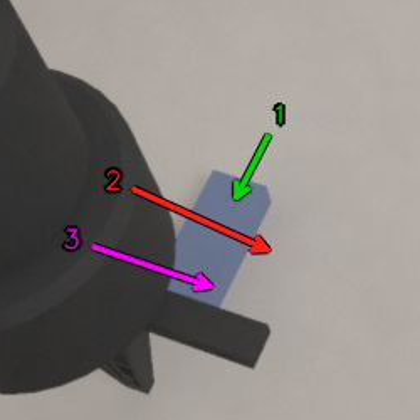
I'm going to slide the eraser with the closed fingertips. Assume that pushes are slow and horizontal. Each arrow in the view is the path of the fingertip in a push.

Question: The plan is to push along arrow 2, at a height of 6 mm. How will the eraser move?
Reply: It slides, and turns clockwise by about 60° (seen from above).
